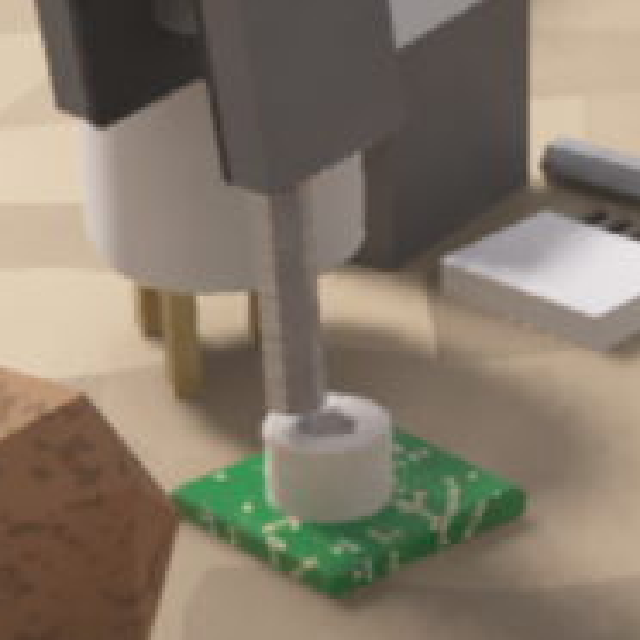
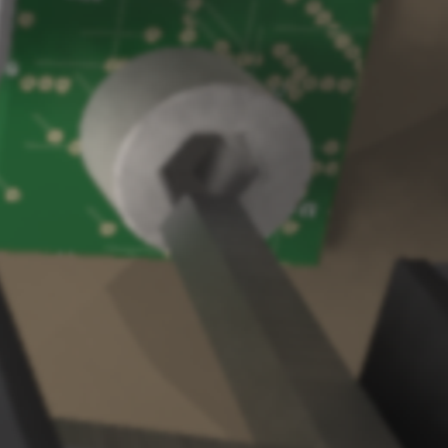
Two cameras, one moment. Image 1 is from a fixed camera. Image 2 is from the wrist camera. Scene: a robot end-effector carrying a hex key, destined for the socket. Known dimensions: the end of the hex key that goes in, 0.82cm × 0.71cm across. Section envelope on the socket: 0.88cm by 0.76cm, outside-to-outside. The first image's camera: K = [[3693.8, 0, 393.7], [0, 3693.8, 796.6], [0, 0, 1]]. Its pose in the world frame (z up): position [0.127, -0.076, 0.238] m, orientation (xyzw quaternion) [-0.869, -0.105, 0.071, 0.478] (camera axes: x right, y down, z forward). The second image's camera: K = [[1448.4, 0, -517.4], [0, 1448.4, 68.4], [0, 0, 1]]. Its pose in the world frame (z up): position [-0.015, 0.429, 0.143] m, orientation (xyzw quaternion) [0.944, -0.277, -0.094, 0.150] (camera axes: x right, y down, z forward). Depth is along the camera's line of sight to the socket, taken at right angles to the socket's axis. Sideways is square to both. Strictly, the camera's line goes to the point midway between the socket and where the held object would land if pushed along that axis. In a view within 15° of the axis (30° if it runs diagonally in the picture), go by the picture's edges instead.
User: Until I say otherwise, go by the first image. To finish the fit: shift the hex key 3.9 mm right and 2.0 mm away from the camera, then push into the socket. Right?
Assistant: Not yet. Swing the hex key's back end 2 degrees right and 13 degrees toward the camera, pivoting on its tip. Then make that move, and slide it straight in.
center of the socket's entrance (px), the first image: [327, 421]
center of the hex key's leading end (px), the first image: [297, 410]
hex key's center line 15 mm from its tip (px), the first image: [288, 299]
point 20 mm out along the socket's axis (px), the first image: [322, 285]
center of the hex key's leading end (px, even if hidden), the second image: [206, 230]
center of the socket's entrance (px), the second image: [213, 174]
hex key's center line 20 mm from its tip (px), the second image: [250, 312]
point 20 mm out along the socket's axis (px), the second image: [309, 277]
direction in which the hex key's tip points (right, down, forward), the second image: [0.29, -0.22, 0.93]
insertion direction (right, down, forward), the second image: [0.09, -0.33, 0.94]
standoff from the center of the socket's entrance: 2.8 mm
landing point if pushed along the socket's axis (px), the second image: [194, 216]
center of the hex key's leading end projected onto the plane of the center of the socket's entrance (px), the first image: [298, 429]
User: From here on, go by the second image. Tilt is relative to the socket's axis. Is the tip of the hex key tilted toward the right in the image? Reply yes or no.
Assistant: yes
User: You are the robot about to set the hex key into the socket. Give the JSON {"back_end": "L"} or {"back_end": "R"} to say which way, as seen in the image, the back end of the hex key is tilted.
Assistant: {"back_end": "L"}
